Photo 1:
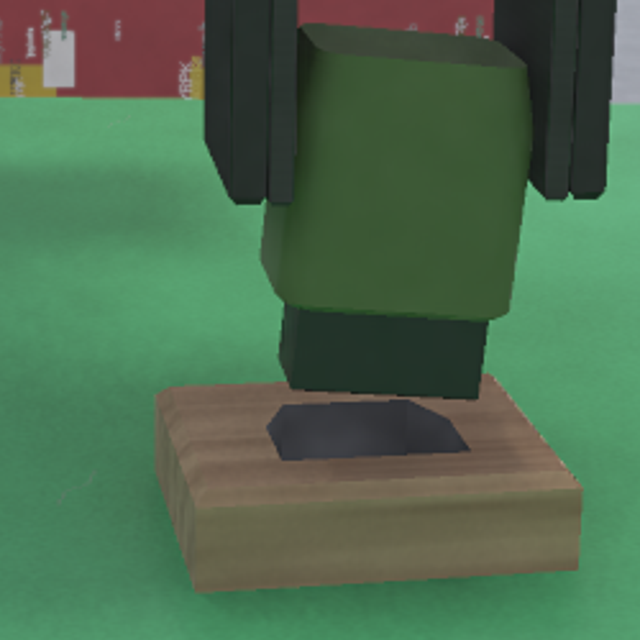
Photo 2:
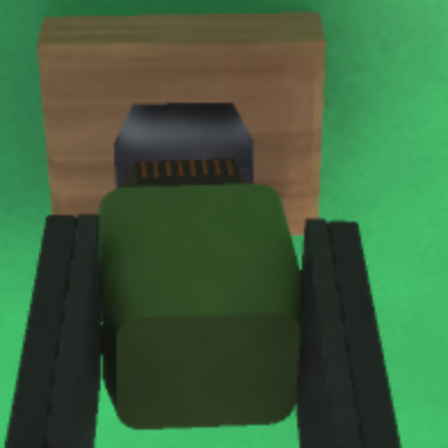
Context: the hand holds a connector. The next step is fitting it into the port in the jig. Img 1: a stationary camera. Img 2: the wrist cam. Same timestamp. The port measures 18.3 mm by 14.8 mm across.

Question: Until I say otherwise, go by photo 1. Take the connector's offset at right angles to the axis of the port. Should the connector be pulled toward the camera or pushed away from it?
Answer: pushed
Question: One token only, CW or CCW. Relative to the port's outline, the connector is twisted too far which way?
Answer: CW
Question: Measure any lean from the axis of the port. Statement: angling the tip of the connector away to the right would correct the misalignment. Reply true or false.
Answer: true
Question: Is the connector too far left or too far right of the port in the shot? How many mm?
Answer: Right, 0.8 mm
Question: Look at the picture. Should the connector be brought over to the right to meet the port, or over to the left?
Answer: left
